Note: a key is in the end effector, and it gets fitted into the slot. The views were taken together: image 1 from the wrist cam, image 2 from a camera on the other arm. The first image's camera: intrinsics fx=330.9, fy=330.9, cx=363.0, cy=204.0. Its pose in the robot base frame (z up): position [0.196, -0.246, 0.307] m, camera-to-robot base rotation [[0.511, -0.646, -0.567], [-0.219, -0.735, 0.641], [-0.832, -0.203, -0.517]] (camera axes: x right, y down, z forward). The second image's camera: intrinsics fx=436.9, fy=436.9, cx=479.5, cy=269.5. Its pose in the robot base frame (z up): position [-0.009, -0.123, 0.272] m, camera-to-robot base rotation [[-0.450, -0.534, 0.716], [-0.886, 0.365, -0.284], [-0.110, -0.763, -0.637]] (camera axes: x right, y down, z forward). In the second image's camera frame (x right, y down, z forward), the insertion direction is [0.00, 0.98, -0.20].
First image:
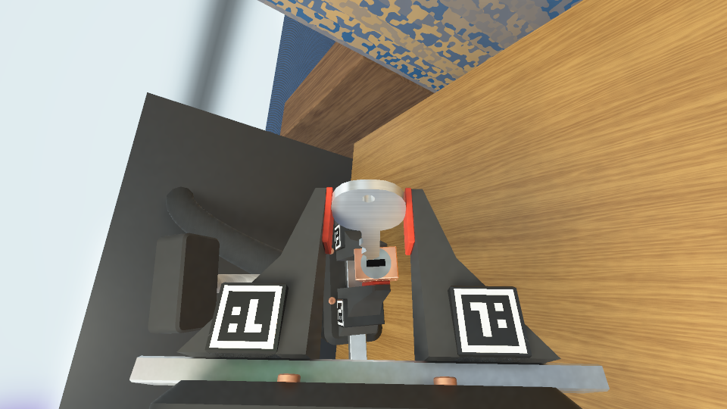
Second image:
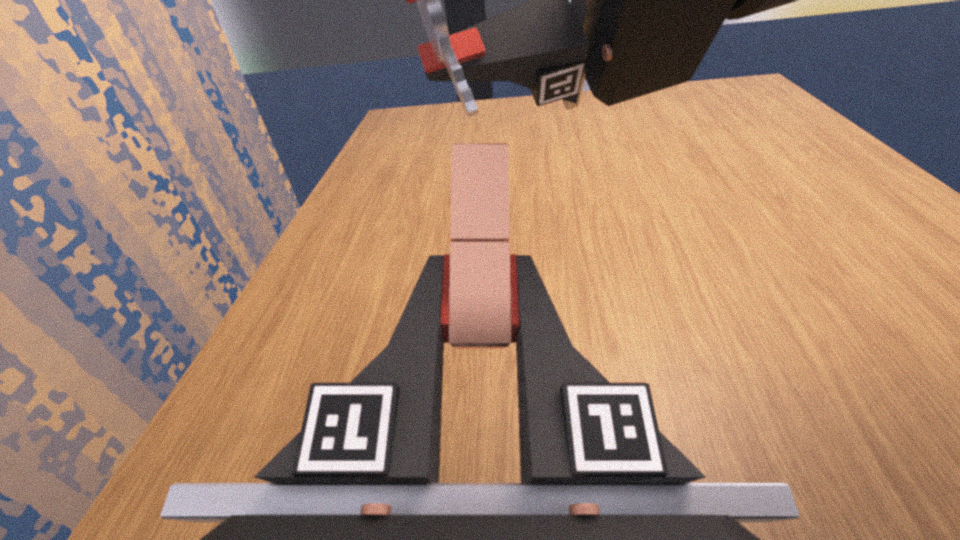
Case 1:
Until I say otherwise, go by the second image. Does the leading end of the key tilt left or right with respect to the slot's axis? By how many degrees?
21° right
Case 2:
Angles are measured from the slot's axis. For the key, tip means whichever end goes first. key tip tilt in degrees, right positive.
21
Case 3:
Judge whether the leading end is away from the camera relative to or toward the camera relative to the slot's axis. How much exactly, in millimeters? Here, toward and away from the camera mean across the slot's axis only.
2.0 mm toward
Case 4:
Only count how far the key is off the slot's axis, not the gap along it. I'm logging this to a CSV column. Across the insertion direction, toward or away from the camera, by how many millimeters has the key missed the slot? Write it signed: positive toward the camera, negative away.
2.0
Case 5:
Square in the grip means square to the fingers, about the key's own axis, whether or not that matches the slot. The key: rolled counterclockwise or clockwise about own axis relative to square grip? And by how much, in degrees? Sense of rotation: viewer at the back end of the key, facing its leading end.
0°
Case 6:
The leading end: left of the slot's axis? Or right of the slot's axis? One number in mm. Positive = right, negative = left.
-1.8
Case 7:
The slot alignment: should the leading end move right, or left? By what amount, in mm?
1.8 mm right
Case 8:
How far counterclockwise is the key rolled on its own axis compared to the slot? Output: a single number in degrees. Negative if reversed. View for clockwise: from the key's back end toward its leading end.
-3
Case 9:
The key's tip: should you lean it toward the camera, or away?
away
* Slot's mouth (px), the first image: [375, 263]
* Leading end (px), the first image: [369, 256]
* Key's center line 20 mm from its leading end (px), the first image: [369, 232]
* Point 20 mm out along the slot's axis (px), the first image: [373, 259]
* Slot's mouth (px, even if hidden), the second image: [480, 160]
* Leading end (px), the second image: [473, 113]
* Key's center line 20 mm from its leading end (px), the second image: [449, 57]
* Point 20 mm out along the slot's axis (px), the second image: [480, 95]
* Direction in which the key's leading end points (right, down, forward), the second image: [0.35, 0.90, -0.26]
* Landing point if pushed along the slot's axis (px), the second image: [473, 157]
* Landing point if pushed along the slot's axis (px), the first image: [371, 259]
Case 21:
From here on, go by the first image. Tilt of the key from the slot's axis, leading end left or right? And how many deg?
3° left
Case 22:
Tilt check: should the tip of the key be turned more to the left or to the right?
right
